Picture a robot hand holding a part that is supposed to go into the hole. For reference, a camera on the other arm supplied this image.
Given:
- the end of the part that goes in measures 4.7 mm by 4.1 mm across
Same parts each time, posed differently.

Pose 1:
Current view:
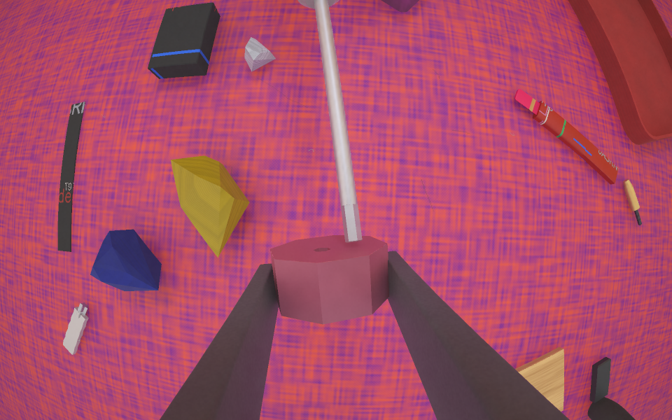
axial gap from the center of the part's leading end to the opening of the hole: 1.6 mm

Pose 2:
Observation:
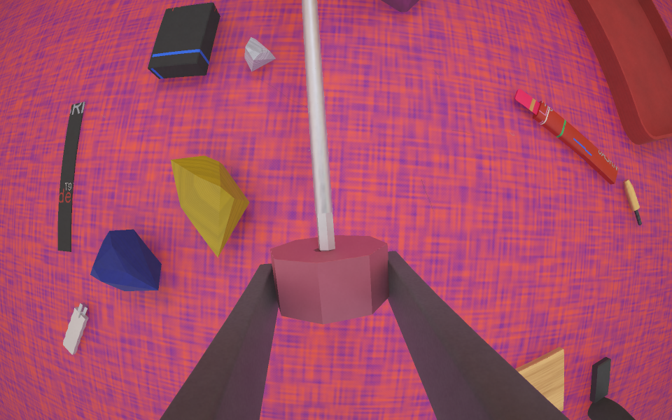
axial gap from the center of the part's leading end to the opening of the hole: 0.3 mm

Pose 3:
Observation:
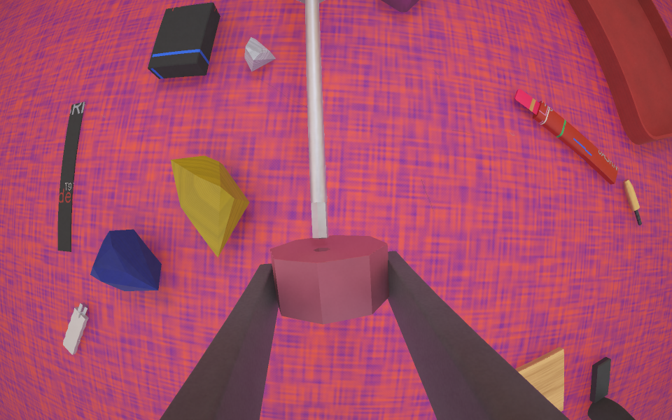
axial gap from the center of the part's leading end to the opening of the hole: 2.7 mm

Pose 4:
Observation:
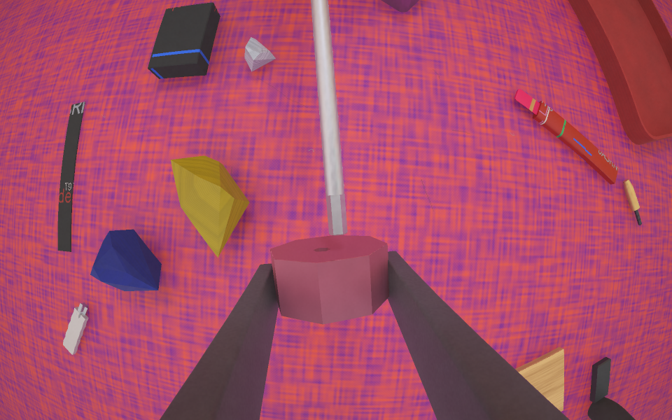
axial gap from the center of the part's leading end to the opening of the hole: 5.1 mm

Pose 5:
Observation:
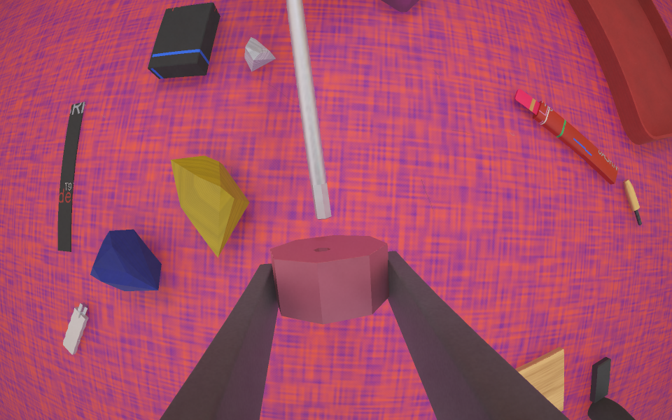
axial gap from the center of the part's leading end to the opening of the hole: 8.1 mm

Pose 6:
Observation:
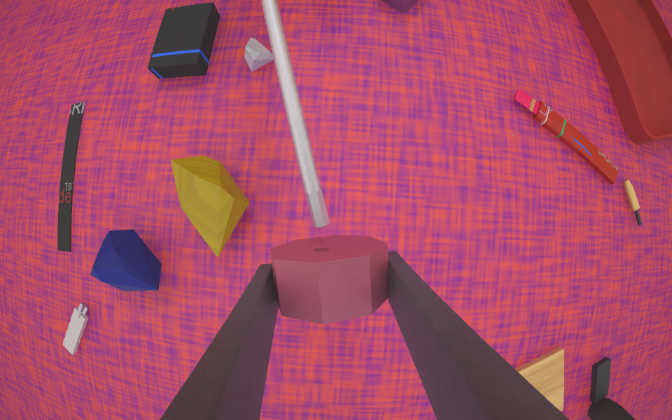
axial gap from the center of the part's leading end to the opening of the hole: 6.0 mm

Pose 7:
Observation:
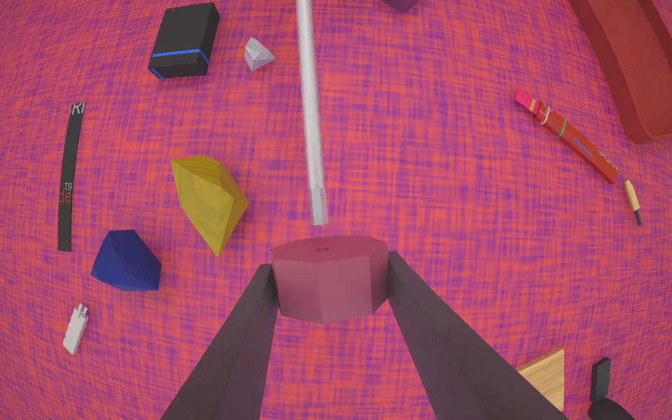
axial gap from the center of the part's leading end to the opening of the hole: 6.9 mm

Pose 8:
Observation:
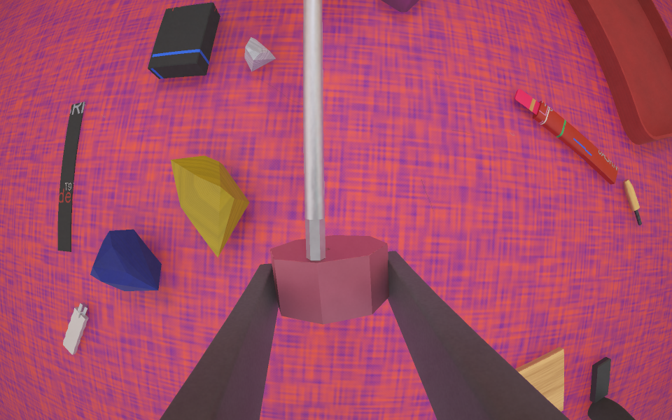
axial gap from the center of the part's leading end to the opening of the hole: 0.3 mm
